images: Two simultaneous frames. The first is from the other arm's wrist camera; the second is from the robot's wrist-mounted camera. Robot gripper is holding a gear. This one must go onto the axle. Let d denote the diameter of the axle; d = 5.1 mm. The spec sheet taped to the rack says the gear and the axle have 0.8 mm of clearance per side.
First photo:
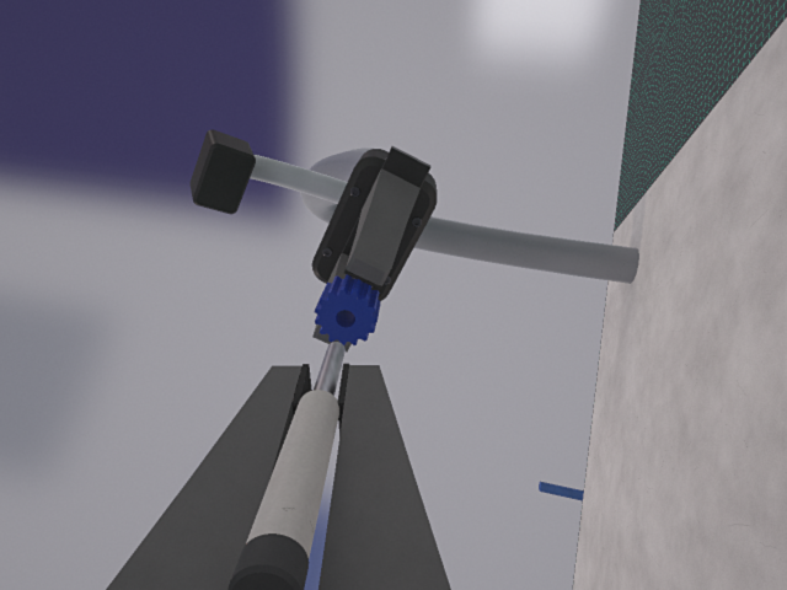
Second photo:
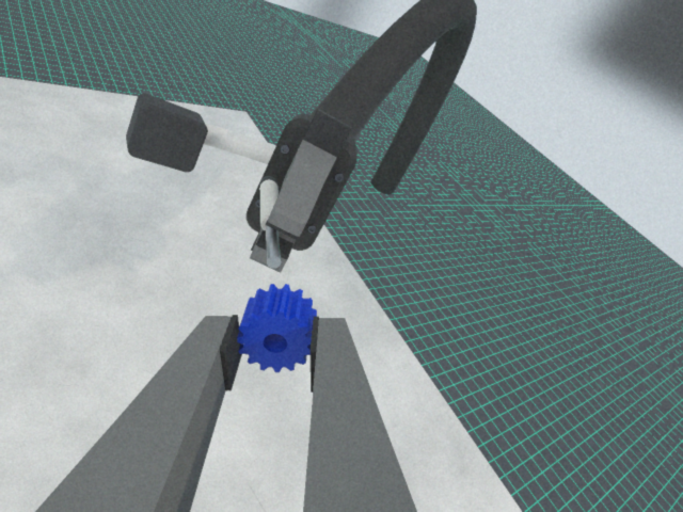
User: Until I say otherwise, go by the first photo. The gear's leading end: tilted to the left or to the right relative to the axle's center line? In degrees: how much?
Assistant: Left, 1°

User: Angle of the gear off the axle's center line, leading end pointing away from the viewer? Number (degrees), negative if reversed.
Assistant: 10

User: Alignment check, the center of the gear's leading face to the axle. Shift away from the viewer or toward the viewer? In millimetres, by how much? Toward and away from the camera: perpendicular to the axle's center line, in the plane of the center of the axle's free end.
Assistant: Toward, 1.3 mm

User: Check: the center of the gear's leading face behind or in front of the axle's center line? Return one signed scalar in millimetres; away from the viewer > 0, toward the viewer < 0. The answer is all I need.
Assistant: 1.3
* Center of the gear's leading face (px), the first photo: [345, 318]
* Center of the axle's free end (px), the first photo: [336, 350]
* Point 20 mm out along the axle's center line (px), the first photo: [343, 326]
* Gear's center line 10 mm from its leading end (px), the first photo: [349, 305]
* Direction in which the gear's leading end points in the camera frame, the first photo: [-0.06, 0.43, -0.90]
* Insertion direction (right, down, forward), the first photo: [0.00, 0.28, -0.96]
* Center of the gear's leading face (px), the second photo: [281, 313]
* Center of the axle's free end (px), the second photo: [273, 262]
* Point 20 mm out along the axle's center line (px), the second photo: [275, 293]
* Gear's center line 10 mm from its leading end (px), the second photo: [277, 334]
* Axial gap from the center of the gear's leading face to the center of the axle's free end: 30.7 mm
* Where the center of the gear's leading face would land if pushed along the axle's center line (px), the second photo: [277, 262]
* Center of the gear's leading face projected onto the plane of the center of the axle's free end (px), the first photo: [335, 354]

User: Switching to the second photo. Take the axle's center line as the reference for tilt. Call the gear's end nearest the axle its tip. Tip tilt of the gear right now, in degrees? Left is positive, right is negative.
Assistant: -10°

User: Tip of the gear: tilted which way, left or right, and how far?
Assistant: 10° to the right
